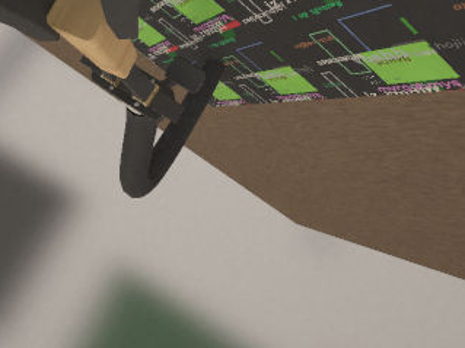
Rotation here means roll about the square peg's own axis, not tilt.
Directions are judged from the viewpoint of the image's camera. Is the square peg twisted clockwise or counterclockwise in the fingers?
clockwise

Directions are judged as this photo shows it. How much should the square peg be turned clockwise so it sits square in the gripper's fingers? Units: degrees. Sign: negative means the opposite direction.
-25

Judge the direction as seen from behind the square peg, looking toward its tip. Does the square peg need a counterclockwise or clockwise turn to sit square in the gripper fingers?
counterclockwise
